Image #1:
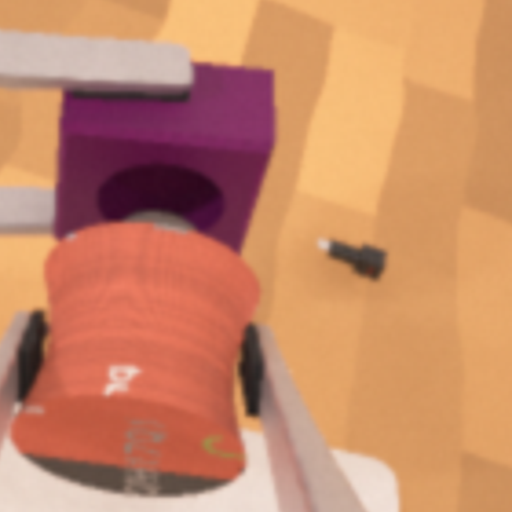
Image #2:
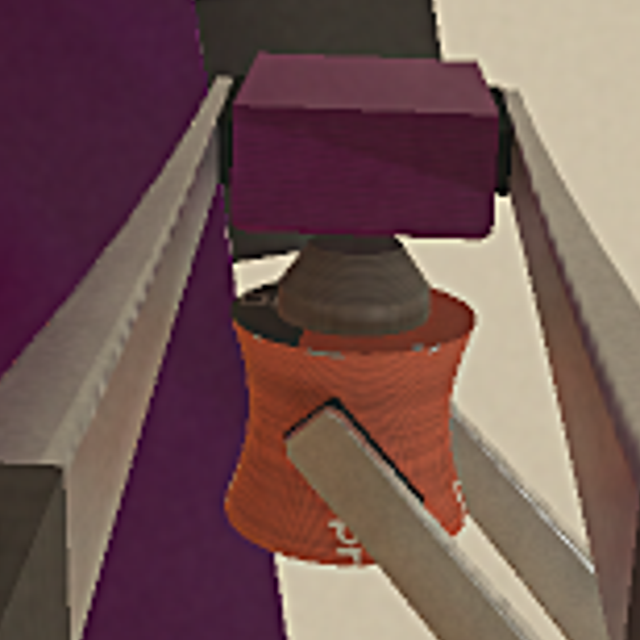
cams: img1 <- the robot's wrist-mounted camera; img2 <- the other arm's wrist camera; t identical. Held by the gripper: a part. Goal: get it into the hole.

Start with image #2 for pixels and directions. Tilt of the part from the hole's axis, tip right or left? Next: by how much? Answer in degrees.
0°
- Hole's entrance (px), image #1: (160, 203)
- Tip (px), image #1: (158, 236)
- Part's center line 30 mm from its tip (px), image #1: (134, 406)
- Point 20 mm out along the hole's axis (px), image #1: (155, 310)
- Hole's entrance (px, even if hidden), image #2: (356, 196)
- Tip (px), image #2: (356, 242)
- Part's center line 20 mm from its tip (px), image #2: (350, 385)
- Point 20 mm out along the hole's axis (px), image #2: (351, 336)
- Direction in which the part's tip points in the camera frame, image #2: [0.04, -0.99, -0.10]
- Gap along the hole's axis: 6 mm
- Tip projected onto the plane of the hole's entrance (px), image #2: (357, 196)
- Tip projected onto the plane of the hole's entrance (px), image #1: (160, 203)
